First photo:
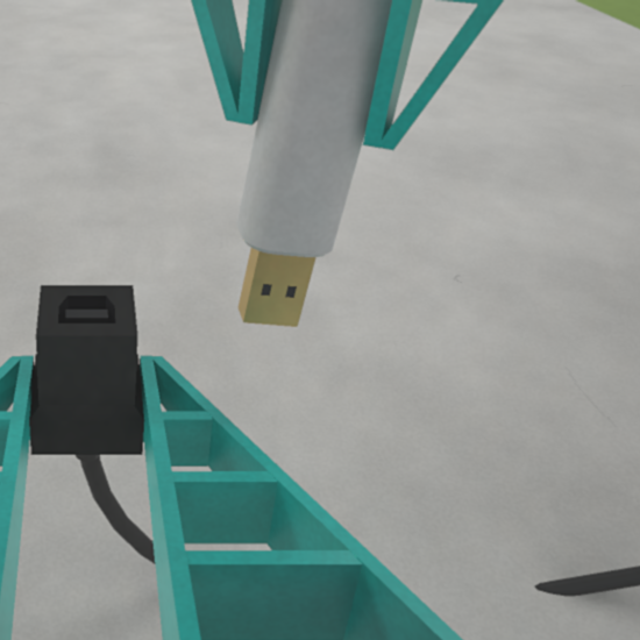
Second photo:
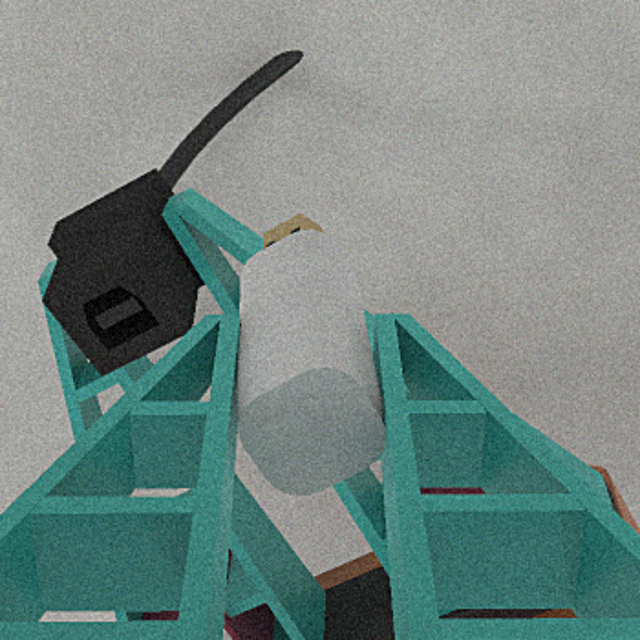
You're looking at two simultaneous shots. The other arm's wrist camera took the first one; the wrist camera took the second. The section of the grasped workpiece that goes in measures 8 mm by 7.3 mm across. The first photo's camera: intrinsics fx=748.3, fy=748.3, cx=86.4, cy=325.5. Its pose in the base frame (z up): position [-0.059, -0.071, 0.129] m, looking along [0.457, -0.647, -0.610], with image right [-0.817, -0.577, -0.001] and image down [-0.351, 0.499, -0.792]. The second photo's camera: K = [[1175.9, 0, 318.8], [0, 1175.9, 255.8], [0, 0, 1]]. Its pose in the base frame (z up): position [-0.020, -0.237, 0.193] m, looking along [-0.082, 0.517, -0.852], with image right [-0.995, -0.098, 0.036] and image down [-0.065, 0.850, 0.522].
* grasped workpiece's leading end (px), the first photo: (264, 313)
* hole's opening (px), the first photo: (86, 309)
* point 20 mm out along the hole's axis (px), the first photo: (86, 186)
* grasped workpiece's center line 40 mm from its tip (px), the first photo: (333, 28)
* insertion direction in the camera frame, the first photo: [0.00, 0.82, 0.57]
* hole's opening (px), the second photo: (117, 316)
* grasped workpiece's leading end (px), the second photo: (296, 245)
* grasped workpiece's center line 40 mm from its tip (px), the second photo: (309, 394)
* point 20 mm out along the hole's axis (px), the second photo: (94, 404)
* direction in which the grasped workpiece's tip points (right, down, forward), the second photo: [-0.05, -0.38, 0.93]
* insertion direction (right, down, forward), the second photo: [-0.01, -0.48, 0.88]
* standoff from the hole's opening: 0.7 mm
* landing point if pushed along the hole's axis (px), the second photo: (296, 242)
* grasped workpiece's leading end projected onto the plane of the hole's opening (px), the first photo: (264, 317)

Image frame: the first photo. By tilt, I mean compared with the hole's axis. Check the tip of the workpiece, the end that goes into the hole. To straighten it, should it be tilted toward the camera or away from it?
Away from it

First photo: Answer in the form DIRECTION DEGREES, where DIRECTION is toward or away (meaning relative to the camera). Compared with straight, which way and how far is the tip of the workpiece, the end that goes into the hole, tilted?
toward 5

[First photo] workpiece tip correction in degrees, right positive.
5

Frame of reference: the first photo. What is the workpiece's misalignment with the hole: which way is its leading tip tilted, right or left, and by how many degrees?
Left, 5 degrees

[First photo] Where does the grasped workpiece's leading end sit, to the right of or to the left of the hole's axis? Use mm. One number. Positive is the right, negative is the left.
26.5

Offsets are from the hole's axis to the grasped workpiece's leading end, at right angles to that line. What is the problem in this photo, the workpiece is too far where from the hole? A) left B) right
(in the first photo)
B
